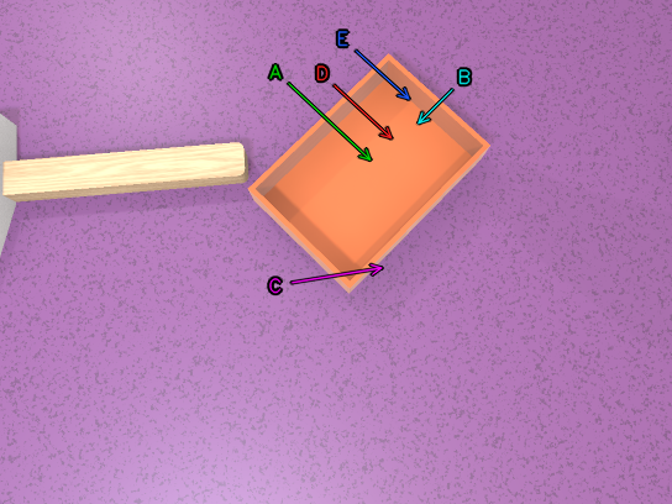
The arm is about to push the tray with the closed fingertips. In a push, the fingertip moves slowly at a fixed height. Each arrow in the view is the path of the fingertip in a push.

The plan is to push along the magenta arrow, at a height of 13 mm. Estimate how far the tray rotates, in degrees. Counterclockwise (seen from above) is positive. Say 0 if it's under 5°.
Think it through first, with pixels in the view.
The push goes from [291, 282] to [381, 268].
In the view, it goes mostly right.
The center of mass is at [368, 175].
The push's line passes below the center of mass.
Pushing right, below the center of mass, turns it counterclockwise.
Answer: 24
